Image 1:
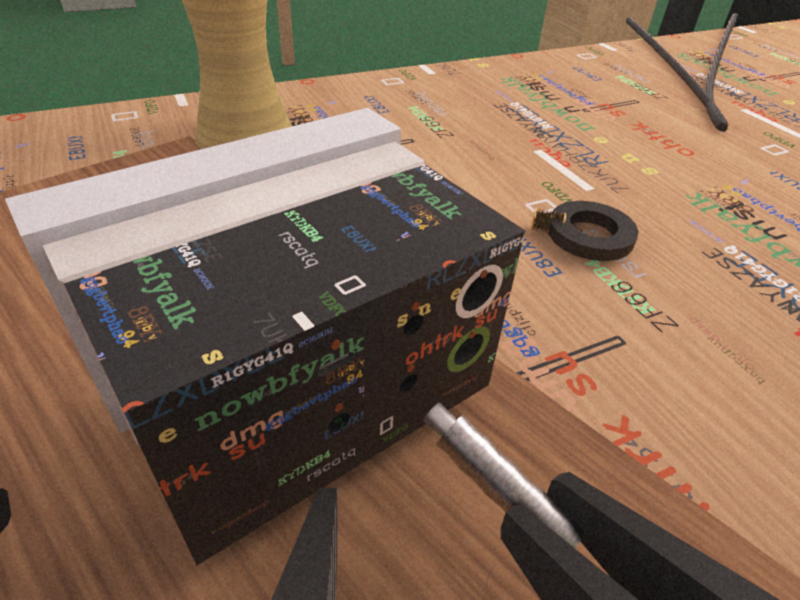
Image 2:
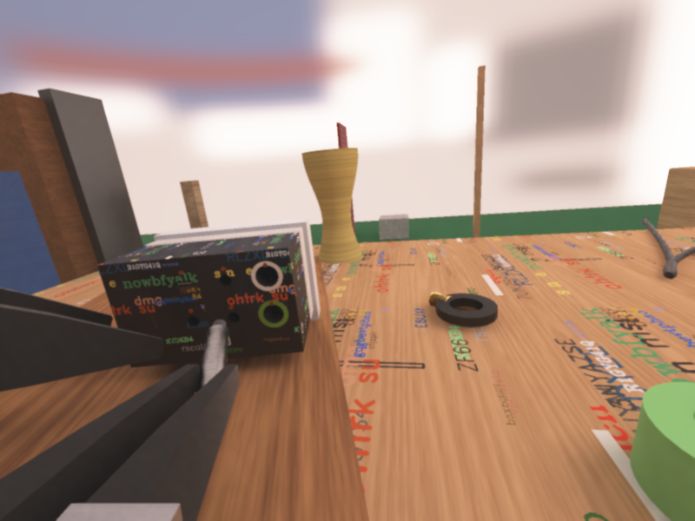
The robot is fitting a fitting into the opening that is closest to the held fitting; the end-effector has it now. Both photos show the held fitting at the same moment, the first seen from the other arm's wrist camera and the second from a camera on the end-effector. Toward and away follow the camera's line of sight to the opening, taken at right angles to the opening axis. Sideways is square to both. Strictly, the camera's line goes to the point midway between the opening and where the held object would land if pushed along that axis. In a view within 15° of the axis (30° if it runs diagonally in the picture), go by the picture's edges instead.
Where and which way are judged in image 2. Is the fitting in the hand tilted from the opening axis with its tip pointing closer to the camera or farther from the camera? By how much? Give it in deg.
closer, 4.3 degrees
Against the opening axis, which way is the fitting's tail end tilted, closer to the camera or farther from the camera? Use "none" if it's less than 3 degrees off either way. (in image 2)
farther
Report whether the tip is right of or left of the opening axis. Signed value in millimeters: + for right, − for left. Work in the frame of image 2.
-3.3
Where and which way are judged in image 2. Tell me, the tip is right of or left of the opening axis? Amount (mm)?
left, 3.3 mm
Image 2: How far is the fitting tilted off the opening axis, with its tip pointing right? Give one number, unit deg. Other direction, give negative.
-19.9
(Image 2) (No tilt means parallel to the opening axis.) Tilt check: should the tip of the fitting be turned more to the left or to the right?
right
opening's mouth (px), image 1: (408, 383)
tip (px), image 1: (431, 411)
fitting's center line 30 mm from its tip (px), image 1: (536, 514)
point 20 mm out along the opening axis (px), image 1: (465, 443)
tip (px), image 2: (219, 323)
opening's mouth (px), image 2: (233, 317)
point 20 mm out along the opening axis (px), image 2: (217, 339)
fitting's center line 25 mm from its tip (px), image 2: (213, 369)
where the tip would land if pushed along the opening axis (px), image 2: (228, 313)
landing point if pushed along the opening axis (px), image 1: (401, 380)
